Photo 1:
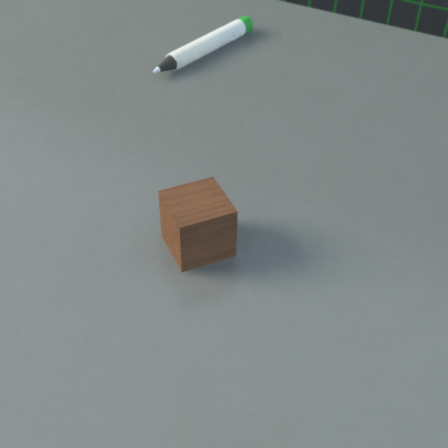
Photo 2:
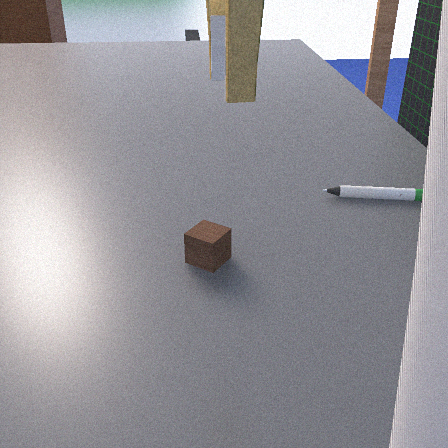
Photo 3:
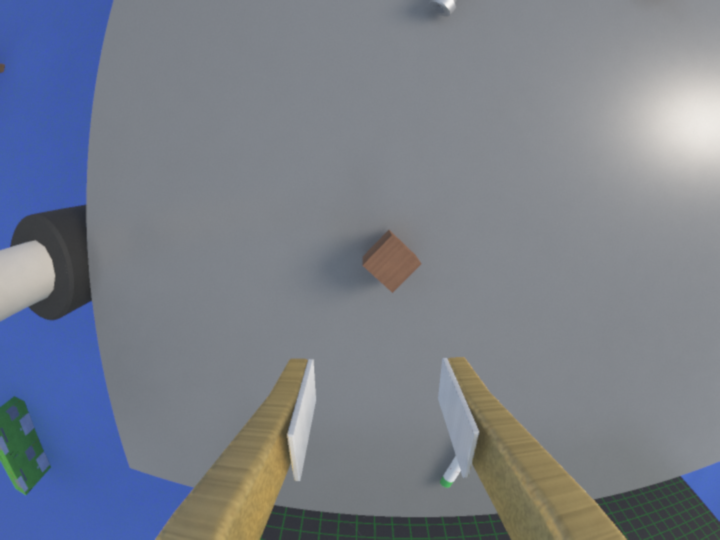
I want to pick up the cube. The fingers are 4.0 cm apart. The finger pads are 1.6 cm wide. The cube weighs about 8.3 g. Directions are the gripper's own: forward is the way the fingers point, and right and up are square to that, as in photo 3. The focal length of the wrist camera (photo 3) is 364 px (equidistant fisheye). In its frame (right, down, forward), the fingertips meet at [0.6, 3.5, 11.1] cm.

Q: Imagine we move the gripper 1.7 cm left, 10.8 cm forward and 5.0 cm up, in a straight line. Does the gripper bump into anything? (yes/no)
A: no

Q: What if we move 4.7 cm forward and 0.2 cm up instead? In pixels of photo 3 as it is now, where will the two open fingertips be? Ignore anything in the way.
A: [327, 319] and [419, 318]

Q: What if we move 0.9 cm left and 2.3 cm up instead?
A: [280, 313] and [415, 314]
